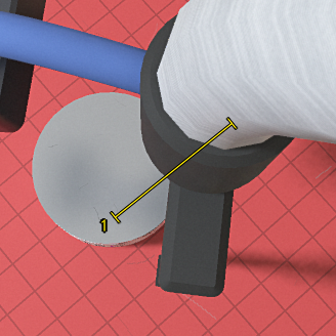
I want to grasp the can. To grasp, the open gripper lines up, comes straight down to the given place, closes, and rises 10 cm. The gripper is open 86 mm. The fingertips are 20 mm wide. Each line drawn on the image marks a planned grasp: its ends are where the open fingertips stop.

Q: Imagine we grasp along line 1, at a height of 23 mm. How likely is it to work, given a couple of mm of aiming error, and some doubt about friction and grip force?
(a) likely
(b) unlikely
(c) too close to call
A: b
